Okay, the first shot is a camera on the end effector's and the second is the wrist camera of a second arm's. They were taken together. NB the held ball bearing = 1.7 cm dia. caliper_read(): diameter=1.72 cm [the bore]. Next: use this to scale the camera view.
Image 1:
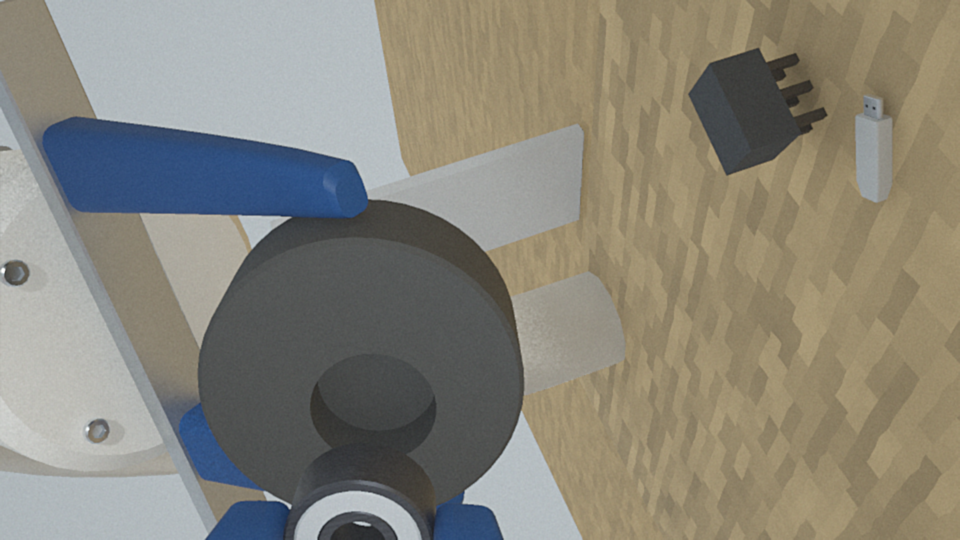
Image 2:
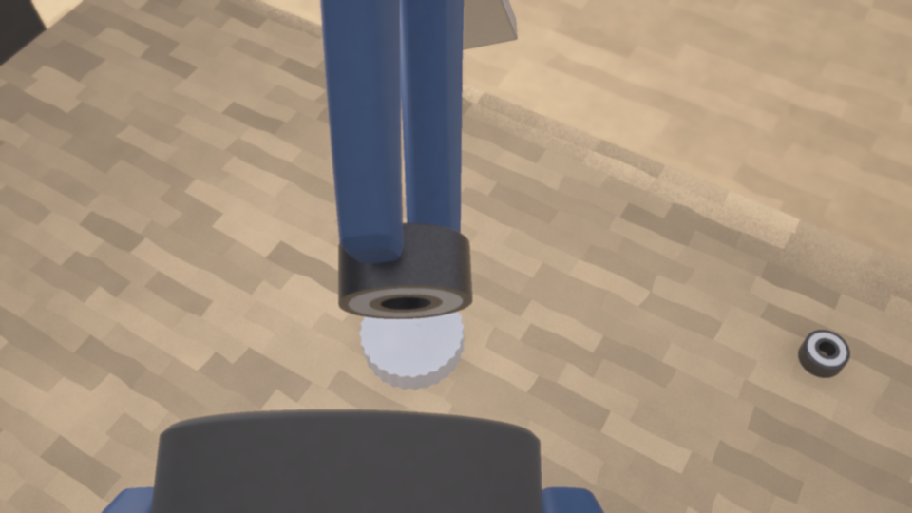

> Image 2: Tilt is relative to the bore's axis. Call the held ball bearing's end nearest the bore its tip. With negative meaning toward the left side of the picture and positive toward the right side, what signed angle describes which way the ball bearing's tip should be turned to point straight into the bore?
-3°
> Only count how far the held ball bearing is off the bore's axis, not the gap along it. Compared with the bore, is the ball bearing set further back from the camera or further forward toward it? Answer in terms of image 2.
Further forward
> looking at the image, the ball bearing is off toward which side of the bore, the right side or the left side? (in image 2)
the right side
